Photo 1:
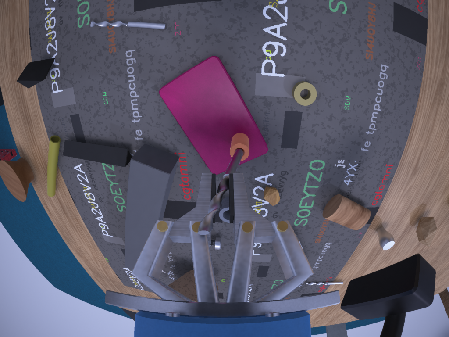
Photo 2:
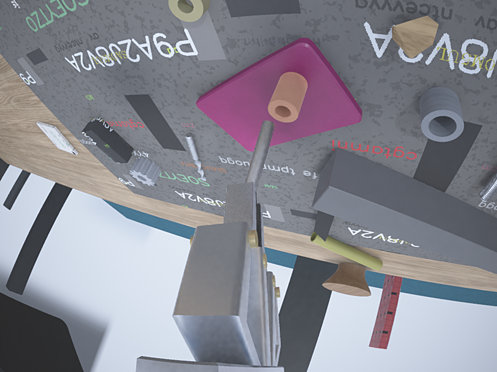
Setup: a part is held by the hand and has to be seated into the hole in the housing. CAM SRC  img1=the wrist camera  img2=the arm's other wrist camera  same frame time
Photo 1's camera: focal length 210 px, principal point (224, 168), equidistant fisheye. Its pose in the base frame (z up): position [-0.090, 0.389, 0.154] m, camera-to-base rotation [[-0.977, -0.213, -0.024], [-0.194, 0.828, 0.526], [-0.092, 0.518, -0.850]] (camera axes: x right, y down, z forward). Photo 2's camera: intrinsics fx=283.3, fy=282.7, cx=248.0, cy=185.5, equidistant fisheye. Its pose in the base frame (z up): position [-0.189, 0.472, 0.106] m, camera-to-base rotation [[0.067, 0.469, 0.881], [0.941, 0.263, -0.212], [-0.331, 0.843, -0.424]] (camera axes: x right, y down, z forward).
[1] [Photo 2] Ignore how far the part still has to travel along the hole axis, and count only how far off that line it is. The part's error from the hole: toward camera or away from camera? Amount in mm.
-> Away from camera, 1.6 mm.
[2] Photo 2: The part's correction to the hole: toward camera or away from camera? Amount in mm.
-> Toward camera, 1.6 mm.
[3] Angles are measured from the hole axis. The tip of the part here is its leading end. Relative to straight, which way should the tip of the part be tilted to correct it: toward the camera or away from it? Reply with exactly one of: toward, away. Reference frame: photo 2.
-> away
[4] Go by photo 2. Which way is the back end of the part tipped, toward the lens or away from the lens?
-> Away from the lens
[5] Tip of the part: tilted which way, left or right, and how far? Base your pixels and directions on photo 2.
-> 5° to the left
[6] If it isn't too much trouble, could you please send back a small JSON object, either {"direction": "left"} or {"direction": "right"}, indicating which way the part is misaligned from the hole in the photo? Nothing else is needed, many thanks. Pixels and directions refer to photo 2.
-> {"direction": "left"}
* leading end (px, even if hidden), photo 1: (239, 152)
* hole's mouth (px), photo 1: (239, 152)
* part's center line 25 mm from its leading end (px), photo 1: (230, 172)
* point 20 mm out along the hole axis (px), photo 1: (238, 167)
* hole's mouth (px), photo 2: (282, 112)
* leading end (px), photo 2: (269, 123)
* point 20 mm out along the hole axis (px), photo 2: (268, 148)
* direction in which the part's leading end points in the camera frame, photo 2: [0.27, -0.92, 0.28]
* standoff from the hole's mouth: 7.0 mm
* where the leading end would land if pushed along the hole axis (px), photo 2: (273, 111)
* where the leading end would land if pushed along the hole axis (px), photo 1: (239, 147)
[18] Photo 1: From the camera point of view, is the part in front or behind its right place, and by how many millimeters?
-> In front, 3.9 mm
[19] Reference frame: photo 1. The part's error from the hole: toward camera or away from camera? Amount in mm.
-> Toward camera, 3.9 mm.
